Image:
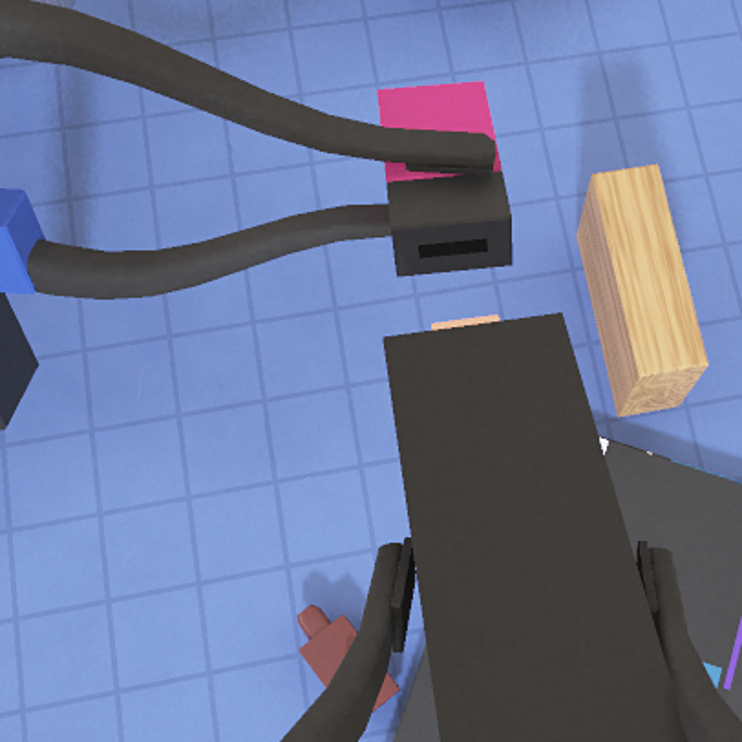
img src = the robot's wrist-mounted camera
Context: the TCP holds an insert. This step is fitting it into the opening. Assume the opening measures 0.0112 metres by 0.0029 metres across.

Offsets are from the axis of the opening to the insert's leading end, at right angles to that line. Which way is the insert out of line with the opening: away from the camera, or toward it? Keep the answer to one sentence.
It is out of line toward the camera.

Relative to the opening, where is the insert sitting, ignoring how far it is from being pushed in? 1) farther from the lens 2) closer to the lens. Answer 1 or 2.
2

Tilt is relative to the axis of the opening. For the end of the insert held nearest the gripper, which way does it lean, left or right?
right

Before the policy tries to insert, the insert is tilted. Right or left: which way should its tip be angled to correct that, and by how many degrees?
Right, 2 degrees
